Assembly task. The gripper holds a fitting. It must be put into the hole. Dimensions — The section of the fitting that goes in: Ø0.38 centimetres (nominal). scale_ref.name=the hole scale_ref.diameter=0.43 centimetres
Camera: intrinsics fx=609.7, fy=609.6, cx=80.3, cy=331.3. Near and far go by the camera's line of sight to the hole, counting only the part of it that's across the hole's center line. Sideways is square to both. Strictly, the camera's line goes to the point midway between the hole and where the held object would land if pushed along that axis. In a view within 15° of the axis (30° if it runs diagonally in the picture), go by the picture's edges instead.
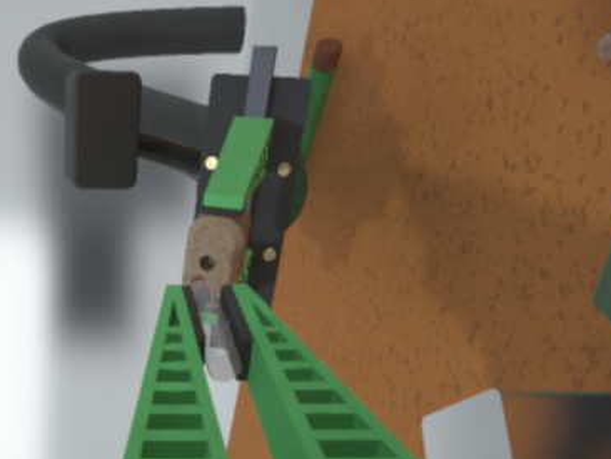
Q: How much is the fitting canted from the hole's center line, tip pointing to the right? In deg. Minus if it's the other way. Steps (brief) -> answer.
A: Tip at x=197, y=281
30 mm back along its center line: x=218, y=349
If it were straight, that would be at x=175, y=322
The difference has a component of 51.1 px to the right
At about 5.12 px/mm, that's 51.1 / 5.12 = 10.0 mm
Its rear end leans asin(10.0 / 30) = 19° that way, so its tip points to the left
=> -19
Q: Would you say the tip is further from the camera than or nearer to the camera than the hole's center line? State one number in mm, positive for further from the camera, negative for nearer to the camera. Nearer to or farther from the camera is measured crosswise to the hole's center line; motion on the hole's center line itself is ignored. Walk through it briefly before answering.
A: Tip at x=197, y=281, hole at x=207, y=263
Gap along the axis ≈ 20.0 mm
Pushed straight in, it lands at x=208, y=262
Its miss has a component of 1.6 px nearer to the camera
Scale that way ≈ 3.64 px/mm
Offset = 1.6 / 3.64 = 0.4 mm
=> -0.4
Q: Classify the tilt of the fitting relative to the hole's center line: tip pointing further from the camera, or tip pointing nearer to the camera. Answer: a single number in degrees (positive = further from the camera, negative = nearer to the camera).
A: -3
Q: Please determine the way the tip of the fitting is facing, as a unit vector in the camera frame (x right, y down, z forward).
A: [0.02, -0.52, 0.86]
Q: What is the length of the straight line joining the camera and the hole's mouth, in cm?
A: 16.9 cm
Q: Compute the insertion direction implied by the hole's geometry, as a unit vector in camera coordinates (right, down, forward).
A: [0.31, -0.34, 0.89]
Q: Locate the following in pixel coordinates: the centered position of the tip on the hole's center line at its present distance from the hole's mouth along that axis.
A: x=196, y=283
